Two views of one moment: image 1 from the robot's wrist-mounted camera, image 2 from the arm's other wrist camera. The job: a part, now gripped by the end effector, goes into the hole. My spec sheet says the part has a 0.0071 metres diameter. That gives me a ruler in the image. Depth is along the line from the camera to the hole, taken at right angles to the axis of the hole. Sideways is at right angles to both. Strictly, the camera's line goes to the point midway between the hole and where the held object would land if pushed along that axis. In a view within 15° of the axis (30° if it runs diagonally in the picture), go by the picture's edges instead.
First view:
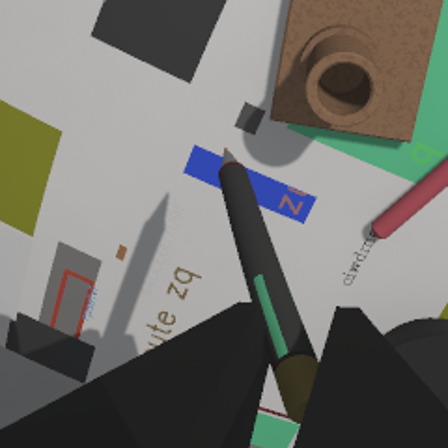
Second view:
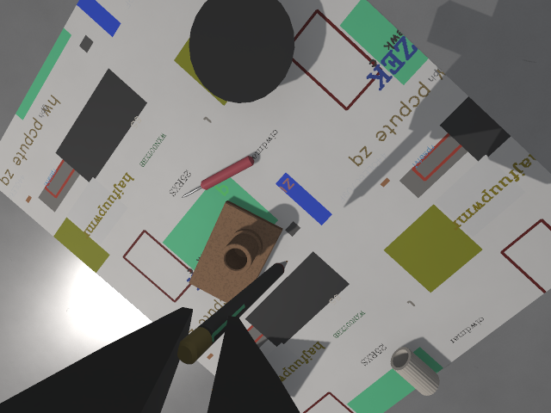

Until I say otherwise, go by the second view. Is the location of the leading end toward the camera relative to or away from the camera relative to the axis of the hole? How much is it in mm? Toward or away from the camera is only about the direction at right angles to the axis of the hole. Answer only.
Toward, 18 mm
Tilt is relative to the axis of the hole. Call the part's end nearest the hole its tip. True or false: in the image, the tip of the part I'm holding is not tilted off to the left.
True
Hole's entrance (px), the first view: x=344, y=90
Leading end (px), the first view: x=225, y=148
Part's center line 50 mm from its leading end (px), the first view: x=254, y=247
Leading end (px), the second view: x=287, y=261
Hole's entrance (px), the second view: x=235, y=259
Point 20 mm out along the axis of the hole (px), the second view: x=226, y=272
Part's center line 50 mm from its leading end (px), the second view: x=252, y=292
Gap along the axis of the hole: 9 mm
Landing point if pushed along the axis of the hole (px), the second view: x=288, y=255
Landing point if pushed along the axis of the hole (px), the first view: x=229, y=137
